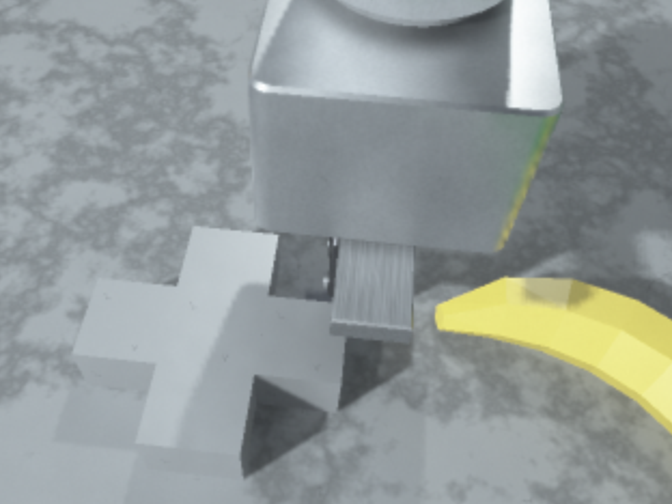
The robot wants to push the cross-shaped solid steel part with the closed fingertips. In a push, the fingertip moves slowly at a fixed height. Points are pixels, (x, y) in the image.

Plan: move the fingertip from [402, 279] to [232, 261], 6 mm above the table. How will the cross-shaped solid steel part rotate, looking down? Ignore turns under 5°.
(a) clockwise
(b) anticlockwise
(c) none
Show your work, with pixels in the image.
In the image, it goes mostly left.
The center of mass is at [216, 344]. Projected to the push's height, it's at [217, 349].
The push's line passes above the center of mass.
Pushing left, above the center of mass, turns it counterclockwise.
Answer: b
